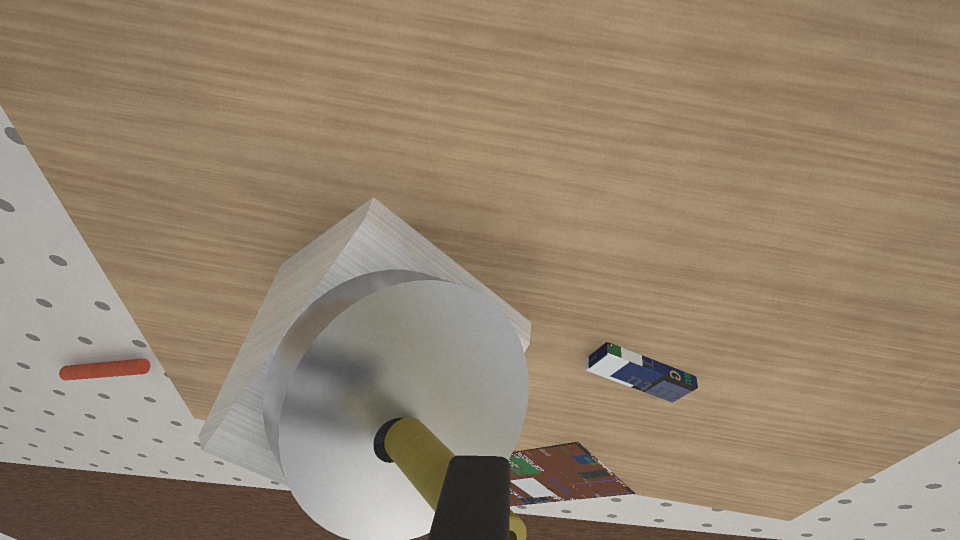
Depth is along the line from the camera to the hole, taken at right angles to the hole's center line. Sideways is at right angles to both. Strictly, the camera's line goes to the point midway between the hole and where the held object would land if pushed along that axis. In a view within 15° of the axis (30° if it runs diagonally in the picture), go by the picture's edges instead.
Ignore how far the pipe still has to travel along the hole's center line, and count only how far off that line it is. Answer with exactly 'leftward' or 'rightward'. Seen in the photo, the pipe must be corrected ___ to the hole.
leftward
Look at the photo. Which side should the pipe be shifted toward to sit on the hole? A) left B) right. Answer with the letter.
A
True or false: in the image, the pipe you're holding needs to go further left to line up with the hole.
True
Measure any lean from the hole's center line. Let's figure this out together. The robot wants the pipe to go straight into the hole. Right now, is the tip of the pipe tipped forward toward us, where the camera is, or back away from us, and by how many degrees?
Forward toward us, 3 degrees.
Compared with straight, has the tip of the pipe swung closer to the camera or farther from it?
closer
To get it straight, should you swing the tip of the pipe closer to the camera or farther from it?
farther
